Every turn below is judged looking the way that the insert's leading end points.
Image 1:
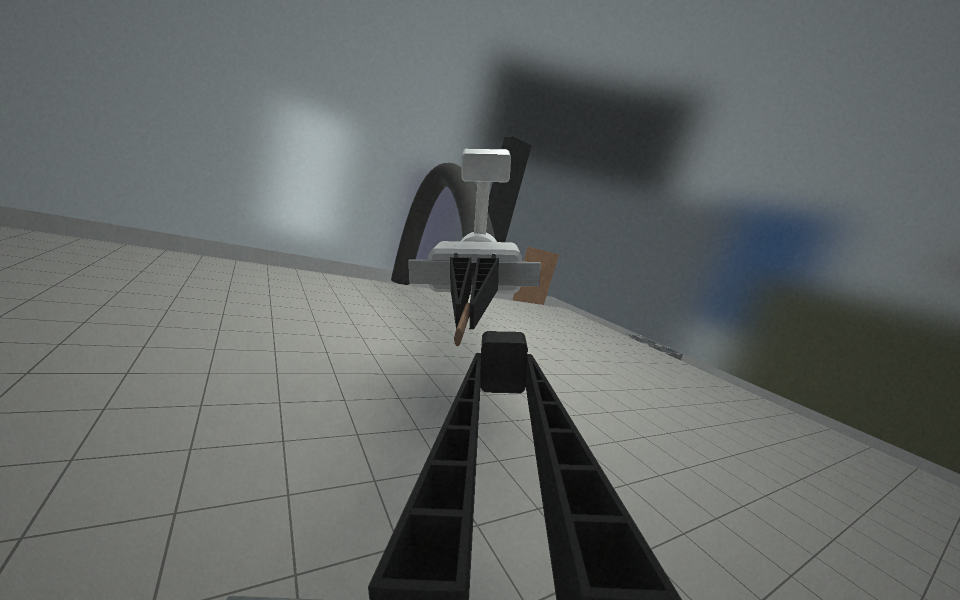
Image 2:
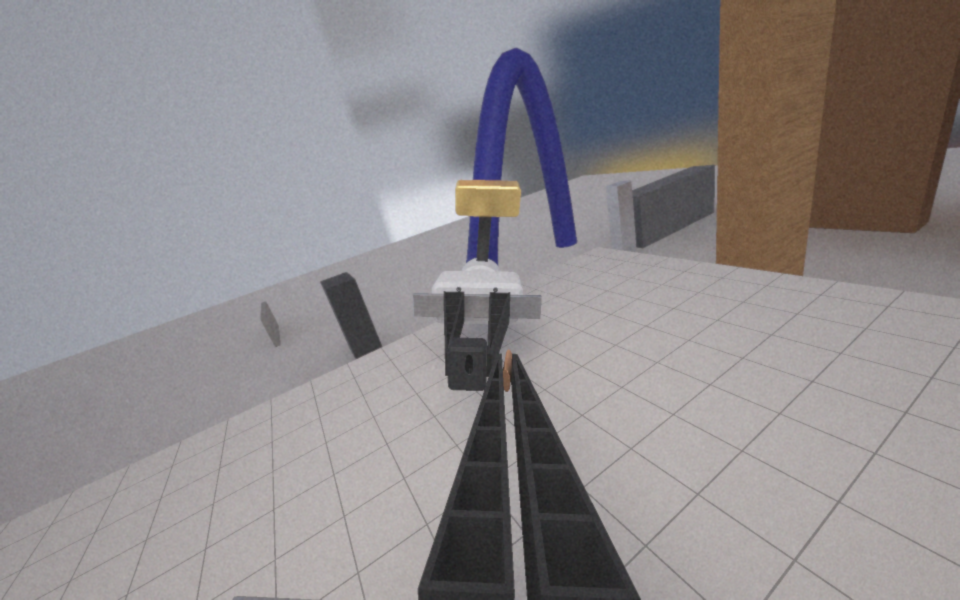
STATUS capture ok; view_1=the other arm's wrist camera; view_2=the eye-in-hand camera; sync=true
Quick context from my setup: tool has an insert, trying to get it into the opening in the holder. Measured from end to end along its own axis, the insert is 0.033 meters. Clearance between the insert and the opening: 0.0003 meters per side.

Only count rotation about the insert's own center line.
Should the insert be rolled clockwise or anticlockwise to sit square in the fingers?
Clockwise

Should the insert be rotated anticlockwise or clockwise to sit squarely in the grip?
Clockwise
